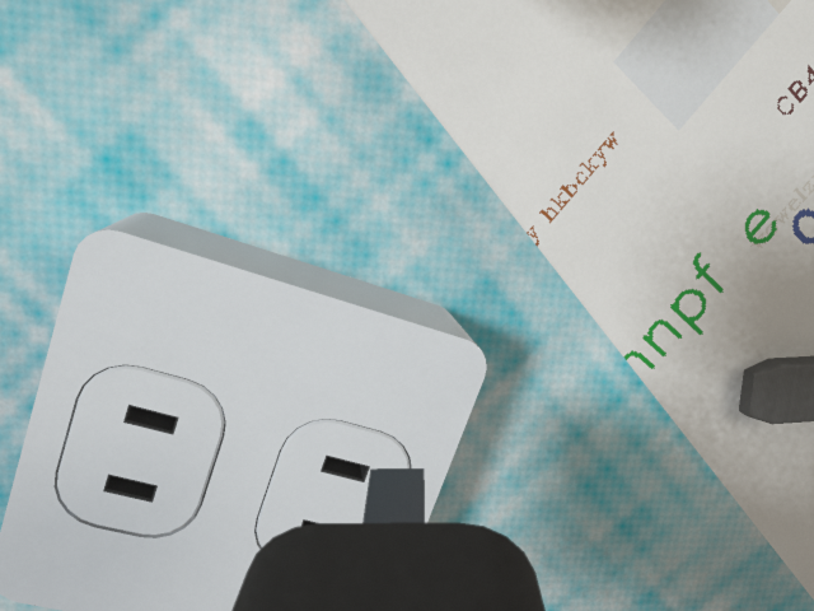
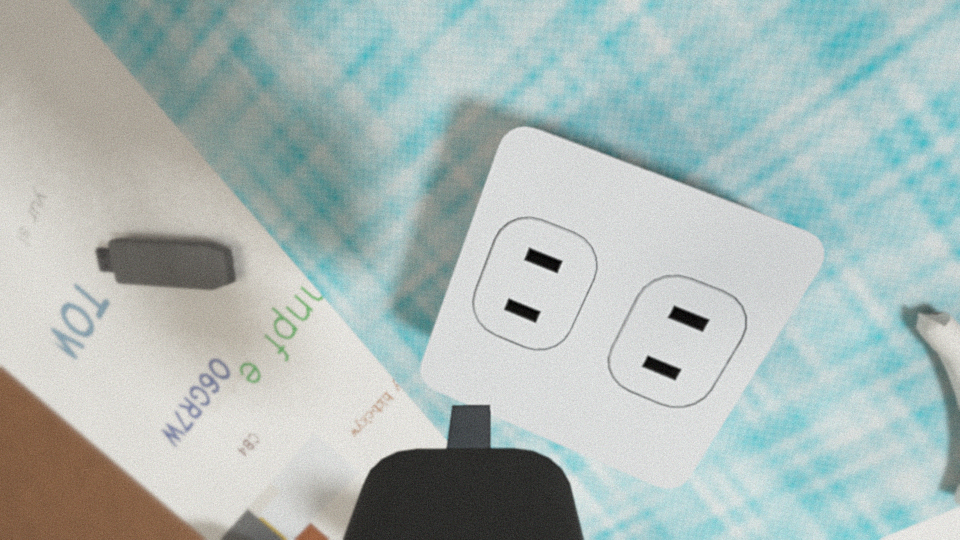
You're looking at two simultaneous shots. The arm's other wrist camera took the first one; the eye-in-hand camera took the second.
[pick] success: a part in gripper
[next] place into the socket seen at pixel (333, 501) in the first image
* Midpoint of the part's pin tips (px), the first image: [398, 520]
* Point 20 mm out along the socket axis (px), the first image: [340, 572]
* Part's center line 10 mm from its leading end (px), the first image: [395, 573]
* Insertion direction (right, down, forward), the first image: [-0.16, -0.24, 0.96]
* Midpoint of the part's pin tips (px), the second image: [472, 441]
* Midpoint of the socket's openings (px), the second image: [532, 286]
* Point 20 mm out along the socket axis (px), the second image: [523, 317]
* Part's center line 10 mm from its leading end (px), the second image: [470, 481]
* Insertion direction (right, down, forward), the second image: [0.19, -0.26, 0.95]
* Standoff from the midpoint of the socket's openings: 35.0 mm
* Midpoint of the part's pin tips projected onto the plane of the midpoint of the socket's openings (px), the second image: [502, 353]
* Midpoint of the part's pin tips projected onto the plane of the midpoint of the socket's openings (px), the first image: [369, 407]

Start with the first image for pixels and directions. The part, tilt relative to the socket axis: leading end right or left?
Right

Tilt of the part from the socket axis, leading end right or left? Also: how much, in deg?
Right, 10°

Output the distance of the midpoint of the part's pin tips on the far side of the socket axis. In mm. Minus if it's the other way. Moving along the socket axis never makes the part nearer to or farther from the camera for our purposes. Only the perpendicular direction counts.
-16.1

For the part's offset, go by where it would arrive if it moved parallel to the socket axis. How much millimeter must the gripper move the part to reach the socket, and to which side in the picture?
8.6 mm to the left

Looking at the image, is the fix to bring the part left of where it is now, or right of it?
The fix is to bring it left.

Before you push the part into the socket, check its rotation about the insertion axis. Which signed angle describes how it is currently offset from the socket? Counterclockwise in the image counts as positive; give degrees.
+21°

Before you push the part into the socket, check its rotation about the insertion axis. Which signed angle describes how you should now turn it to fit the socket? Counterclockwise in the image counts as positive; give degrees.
-21°
